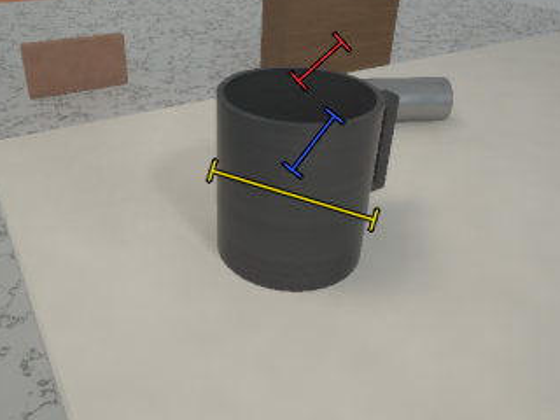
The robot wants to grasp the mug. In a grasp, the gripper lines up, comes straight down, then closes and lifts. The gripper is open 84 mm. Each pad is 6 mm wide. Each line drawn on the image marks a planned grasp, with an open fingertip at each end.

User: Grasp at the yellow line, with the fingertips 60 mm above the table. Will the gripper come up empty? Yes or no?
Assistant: Yes
